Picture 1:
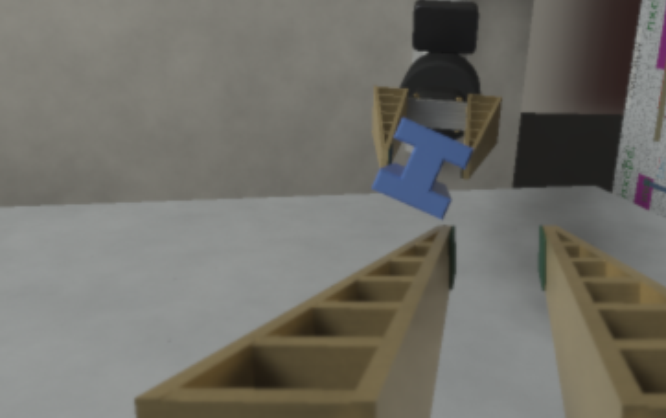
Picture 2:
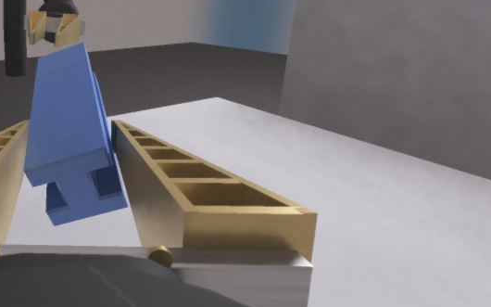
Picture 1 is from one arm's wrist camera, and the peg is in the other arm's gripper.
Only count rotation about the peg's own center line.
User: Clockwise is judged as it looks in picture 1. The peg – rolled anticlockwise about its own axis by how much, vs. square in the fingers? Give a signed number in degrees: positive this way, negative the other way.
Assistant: -19
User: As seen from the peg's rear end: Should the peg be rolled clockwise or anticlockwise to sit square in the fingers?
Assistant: clockwise
